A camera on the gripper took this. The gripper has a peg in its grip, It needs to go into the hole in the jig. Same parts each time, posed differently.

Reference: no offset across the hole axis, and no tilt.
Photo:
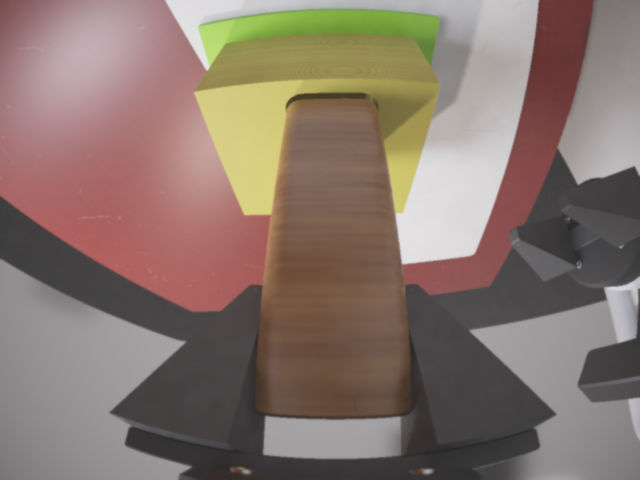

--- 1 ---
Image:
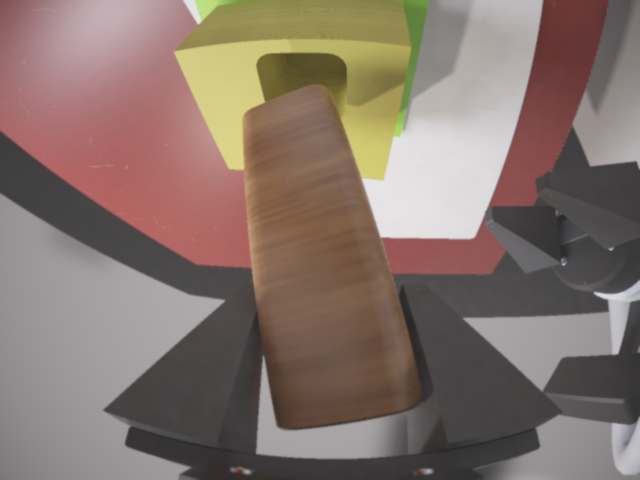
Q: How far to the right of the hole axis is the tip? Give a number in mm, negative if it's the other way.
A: 1.8

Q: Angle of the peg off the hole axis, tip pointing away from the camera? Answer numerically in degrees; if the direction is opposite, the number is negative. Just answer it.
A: 7

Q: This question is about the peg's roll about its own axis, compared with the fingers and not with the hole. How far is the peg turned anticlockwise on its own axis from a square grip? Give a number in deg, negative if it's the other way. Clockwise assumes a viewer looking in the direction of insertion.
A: 14

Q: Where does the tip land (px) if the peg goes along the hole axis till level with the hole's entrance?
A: [303, 99]

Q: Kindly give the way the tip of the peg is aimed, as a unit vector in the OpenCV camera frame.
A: [-0.19, -0.89, 0.42]

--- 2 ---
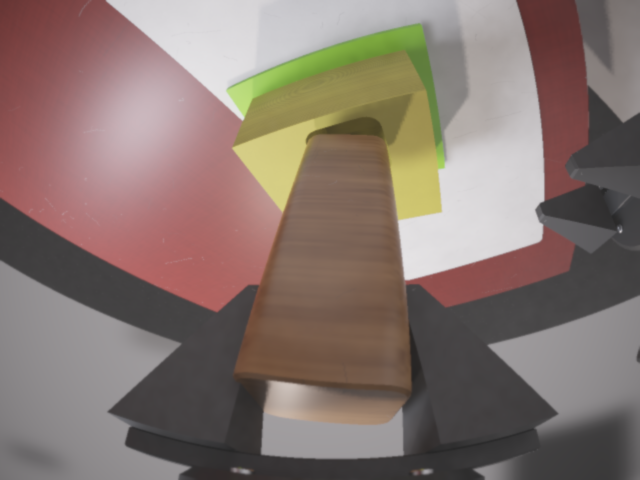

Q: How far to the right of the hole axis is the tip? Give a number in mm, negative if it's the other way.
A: -2.2

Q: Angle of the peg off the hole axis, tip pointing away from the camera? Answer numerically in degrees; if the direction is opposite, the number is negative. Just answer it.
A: 14

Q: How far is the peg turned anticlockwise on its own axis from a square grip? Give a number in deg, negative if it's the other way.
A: 1

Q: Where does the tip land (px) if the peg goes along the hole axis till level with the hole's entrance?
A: [346, 151]

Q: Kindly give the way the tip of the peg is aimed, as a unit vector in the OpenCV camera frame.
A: [0.12, -0.69, 0.72]

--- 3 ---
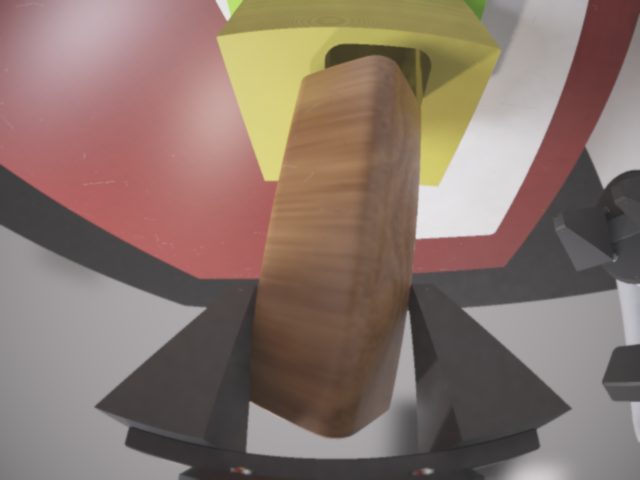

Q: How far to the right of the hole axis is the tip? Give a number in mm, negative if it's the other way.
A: -5.6

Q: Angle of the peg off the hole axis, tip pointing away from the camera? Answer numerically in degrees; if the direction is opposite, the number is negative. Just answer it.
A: -12

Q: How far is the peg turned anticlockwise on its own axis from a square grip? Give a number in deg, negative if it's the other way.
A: 31

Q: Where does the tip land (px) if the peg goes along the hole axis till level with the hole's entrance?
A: [362, 86]

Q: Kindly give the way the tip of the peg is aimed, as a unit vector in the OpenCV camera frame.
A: [0.15, -0.97, 0.17]
